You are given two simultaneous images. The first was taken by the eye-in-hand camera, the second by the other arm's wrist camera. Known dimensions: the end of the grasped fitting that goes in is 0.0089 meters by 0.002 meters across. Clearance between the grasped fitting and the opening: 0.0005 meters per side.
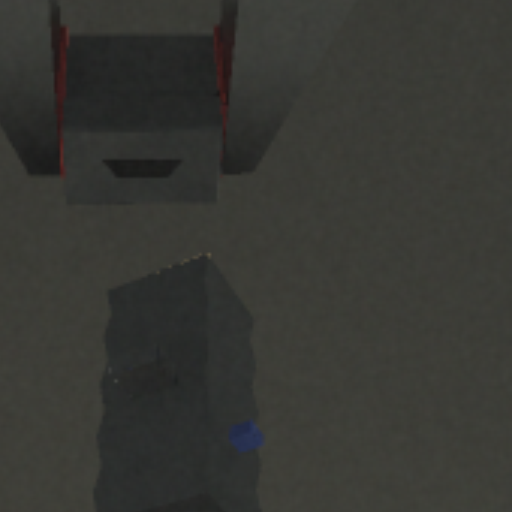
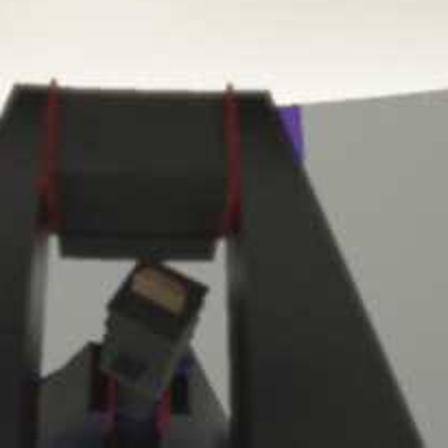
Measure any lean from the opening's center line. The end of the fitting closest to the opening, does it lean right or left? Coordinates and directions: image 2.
It leans right.
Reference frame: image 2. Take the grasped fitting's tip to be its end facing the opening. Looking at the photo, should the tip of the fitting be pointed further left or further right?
It should be pointed further left.
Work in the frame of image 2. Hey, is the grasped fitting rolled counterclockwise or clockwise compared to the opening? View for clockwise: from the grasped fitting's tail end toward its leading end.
Counterclockwise
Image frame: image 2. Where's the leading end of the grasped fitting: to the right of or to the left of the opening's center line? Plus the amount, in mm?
Right, 4 mm
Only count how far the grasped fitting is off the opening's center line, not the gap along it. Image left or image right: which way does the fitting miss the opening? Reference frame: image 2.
Image right
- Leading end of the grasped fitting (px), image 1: x=181, y=268
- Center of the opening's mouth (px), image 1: x=142, y=168
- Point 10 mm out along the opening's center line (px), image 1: x=144, y=219
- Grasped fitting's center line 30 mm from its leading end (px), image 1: x=179, y=472
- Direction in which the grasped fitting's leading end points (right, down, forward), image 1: [-0.02, -0.69, 0.72]
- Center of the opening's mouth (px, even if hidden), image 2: x=137, y=222
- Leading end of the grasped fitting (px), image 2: x=162, y=281
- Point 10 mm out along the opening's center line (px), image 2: x=135, y=255
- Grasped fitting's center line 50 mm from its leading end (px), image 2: x=138, y=383
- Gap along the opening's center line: 19 mm
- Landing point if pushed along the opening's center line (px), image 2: x=168, y=223
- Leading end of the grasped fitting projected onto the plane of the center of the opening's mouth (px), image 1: x=175, y=168
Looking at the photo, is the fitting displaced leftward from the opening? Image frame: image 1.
No
